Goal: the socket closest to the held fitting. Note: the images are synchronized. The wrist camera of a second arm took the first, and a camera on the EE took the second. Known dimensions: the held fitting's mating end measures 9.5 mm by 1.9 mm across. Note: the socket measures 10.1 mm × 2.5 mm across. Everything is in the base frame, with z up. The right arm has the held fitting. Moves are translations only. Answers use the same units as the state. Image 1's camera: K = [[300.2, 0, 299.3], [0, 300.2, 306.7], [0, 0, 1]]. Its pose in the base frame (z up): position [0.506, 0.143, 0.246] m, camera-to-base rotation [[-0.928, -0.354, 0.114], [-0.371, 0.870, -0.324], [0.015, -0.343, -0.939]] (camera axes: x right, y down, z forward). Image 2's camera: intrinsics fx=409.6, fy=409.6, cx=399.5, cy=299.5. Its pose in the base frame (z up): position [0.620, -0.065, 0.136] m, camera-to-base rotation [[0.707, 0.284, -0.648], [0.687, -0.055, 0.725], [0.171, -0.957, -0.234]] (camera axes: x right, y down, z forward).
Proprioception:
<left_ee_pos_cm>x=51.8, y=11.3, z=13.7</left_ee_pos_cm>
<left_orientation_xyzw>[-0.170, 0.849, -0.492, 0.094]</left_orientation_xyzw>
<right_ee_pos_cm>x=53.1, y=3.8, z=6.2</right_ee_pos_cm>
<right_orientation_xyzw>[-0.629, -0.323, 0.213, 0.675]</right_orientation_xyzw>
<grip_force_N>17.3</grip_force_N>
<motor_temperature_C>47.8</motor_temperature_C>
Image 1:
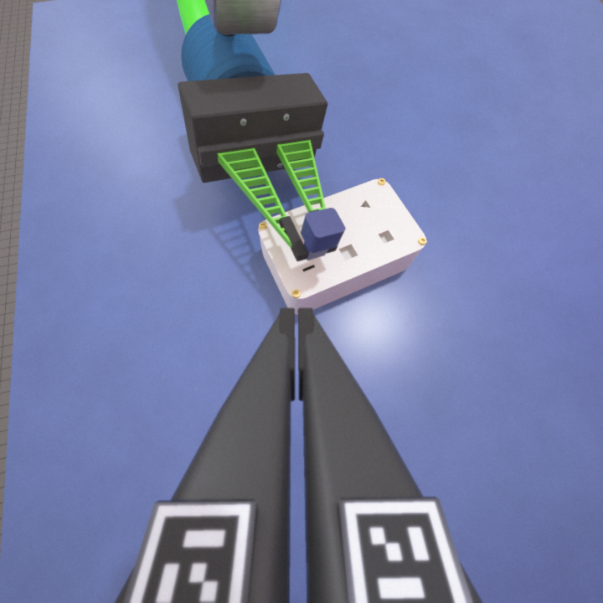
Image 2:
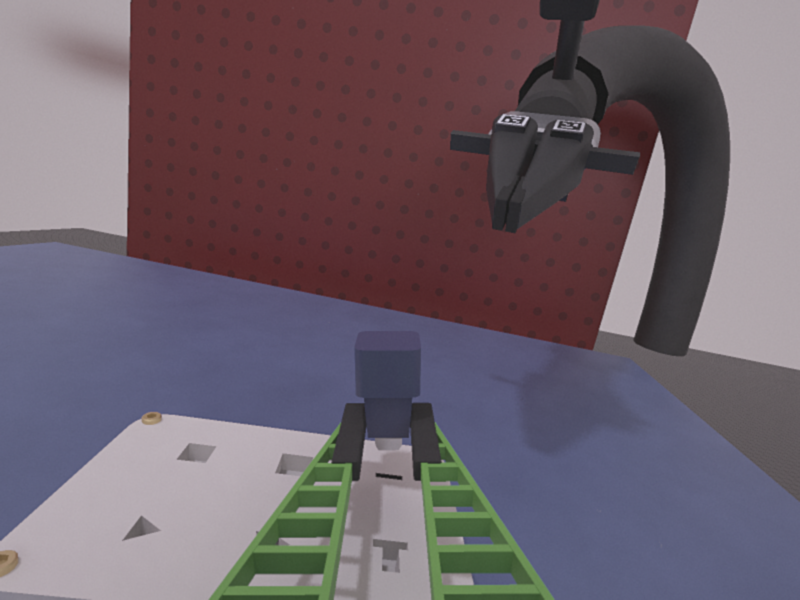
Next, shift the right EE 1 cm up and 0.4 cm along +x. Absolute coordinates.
x=53.5, y=3.8, z=7.2
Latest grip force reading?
17.3 N
